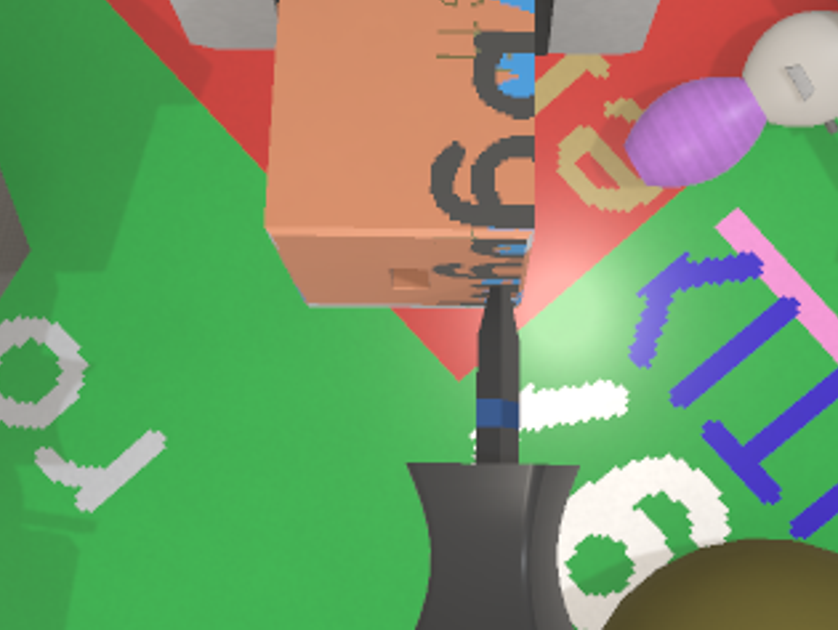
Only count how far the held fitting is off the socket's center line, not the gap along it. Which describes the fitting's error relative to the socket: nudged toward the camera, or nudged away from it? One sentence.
It's nudged away from the camera.
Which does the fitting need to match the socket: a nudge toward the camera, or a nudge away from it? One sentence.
It needs a nudge toward the camera.
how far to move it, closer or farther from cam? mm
closer, 1 mm
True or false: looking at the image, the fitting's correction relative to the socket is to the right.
False
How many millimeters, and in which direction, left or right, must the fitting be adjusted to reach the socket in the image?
6 mm, left
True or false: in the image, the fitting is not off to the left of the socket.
True
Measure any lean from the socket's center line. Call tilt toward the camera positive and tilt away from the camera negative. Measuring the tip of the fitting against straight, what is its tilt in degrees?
+4°
